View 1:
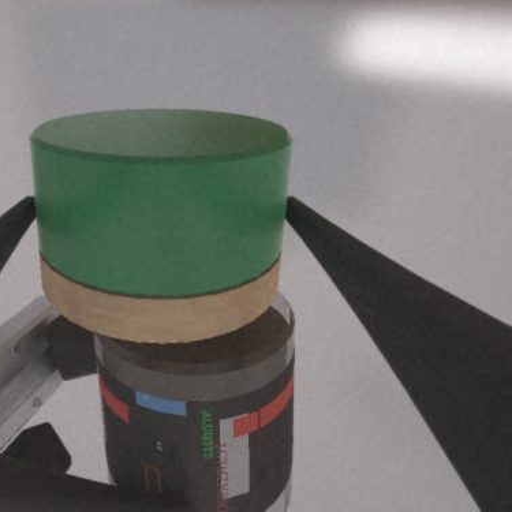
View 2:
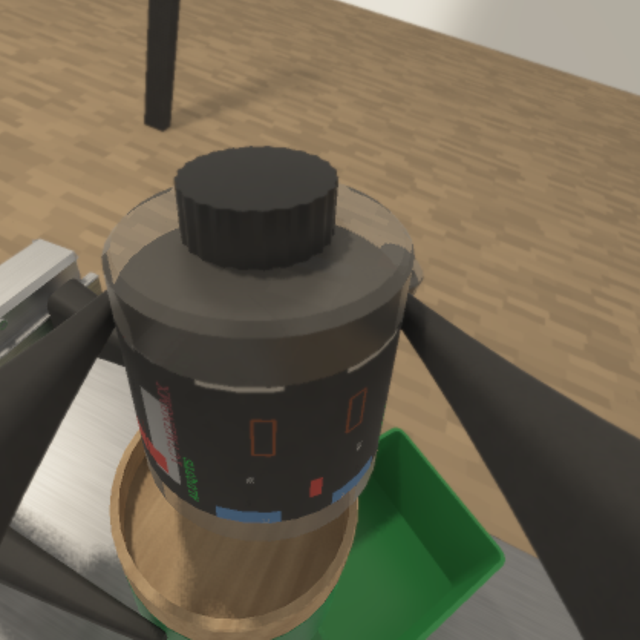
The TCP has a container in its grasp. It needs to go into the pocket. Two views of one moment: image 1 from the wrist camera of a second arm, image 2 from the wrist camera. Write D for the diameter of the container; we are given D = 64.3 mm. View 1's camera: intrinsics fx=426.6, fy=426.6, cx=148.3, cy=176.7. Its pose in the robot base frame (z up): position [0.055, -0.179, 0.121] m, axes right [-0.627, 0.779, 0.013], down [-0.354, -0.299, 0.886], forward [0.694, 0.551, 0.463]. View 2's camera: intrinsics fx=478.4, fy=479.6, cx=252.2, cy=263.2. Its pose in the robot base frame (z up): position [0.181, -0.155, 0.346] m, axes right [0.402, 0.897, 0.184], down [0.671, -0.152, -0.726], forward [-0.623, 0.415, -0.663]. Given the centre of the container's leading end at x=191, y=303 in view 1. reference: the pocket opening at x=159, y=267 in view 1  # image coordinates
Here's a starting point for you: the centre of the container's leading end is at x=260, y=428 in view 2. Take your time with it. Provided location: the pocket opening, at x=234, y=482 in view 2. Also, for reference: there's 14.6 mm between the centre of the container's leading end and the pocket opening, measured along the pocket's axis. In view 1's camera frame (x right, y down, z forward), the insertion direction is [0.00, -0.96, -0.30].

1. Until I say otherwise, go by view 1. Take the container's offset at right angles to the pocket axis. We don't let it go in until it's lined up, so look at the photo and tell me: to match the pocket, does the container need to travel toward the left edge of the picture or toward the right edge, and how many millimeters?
Toward the left edge, 10 mm
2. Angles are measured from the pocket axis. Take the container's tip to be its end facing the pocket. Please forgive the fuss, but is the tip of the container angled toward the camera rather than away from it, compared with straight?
No
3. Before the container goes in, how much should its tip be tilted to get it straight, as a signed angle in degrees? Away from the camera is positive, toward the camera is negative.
-4°
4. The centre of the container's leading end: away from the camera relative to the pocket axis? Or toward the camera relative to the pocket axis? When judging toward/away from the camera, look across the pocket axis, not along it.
away
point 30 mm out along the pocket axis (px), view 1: x=158, y=348
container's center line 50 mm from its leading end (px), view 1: x=196, y=432
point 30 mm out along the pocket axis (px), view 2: x=234, y=422
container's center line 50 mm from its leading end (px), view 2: x=258, y=286
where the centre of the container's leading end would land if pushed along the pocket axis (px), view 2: x=259, y=456
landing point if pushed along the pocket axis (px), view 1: x=192, y=263
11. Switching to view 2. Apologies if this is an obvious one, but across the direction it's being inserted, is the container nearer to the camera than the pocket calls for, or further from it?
further
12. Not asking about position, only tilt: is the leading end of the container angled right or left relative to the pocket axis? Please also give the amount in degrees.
right, 2 degrees
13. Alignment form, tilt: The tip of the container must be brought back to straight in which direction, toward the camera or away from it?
The tip must be brought back 5° away from the camera.
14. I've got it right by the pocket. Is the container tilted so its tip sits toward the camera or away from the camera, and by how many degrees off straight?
Tip toward the camera, 5°
